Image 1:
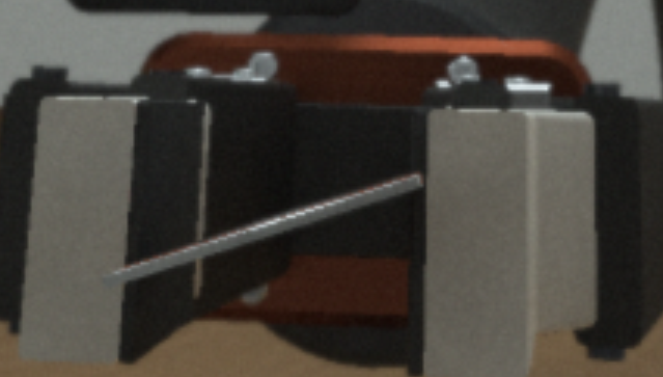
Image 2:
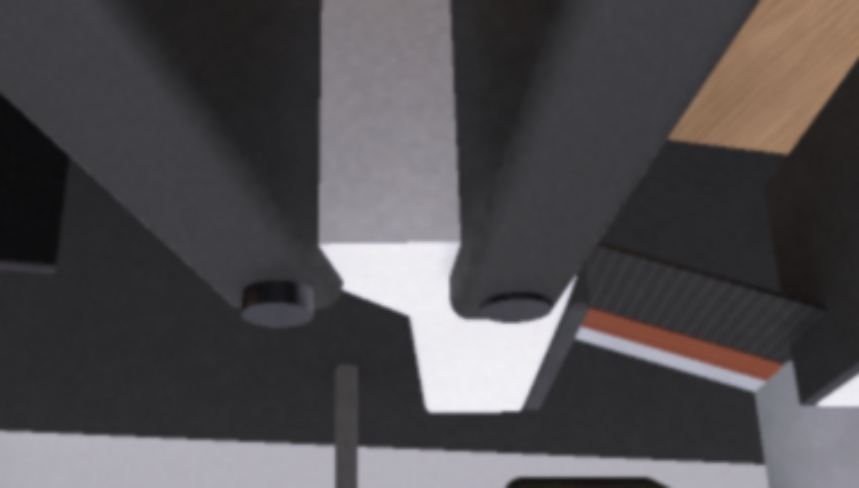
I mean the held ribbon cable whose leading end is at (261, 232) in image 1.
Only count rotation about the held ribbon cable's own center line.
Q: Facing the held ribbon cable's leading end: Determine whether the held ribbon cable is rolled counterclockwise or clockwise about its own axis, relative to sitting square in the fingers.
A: Counterclockwise
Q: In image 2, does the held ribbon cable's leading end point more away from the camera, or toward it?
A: Away
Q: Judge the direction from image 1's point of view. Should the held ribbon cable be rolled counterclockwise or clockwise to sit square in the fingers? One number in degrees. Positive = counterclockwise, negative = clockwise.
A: -19
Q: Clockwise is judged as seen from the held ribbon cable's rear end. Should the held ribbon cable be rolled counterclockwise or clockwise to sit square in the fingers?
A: Counterclockwise
